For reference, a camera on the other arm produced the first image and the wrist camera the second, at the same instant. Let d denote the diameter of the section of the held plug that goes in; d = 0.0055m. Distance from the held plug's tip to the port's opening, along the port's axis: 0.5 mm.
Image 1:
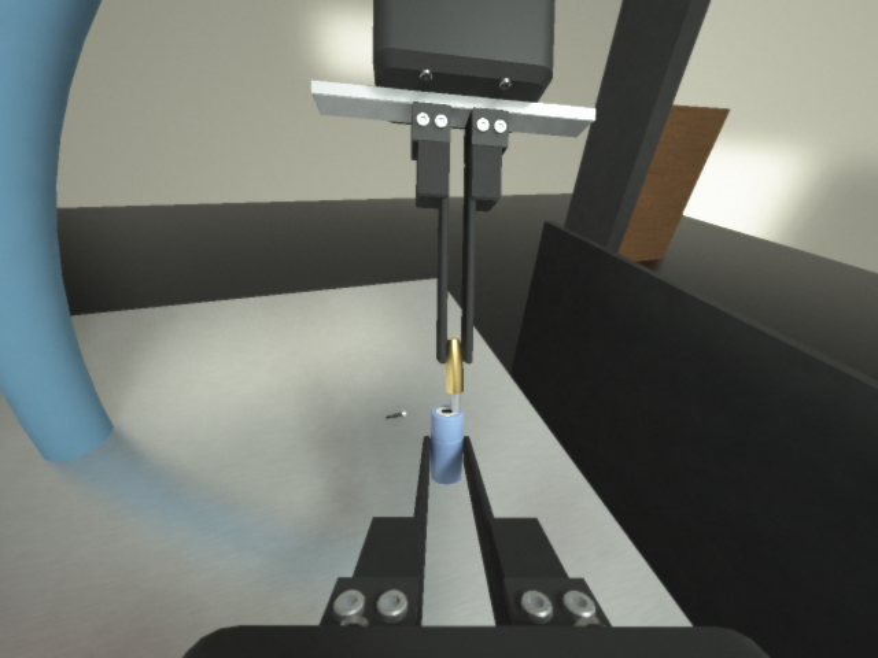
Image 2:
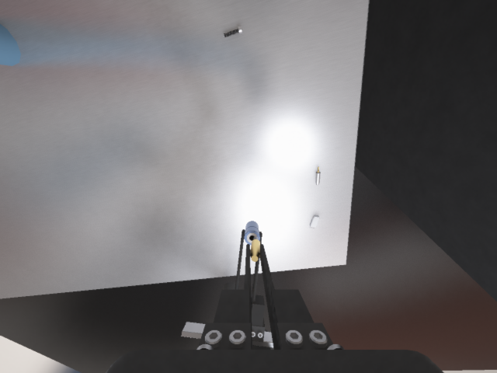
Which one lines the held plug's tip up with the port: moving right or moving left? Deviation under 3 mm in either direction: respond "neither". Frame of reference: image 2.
left

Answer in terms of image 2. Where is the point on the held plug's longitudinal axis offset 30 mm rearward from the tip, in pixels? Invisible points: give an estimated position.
(255, 253)

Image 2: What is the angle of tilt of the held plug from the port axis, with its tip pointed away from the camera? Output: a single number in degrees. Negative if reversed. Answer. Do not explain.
-4

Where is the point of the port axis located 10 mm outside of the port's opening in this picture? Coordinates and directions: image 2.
(252, 241)

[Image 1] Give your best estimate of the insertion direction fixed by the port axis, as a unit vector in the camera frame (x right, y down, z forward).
[-0.01, 0.99, 0.15]

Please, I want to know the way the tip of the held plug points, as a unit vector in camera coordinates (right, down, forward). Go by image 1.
[0.04, 0.97, 0.23]

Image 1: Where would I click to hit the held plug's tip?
(455, 410)

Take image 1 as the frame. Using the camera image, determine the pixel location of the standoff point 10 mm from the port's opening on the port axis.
(447, 392)

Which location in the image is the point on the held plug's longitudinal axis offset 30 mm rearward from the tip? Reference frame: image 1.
(453, 354)

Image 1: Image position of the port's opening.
(447, 411)

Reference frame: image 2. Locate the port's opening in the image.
(252, 238)

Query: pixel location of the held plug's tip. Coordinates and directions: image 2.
(256, 238)

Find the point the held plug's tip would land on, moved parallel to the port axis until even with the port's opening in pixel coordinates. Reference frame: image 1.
(455, 411)

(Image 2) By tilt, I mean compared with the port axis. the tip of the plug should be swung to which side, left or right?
left

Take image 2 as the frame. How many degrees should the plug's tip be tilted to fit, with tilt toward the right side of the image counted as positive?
-3°

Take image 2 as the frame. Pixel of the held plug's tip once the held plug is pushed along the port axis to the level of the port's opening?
(256, 238)
